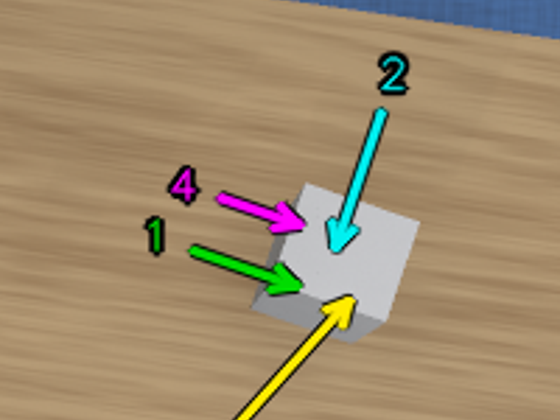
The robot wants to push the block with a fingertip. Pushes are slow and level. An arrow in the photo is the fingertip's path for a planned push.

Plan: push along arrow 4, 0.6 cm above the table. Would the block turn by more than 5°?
Yes

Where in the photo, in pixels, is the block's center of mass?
(329, 268)

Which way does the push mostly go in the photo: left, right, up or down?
right

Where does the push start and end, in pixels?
From (221, 198) to (298, 224)
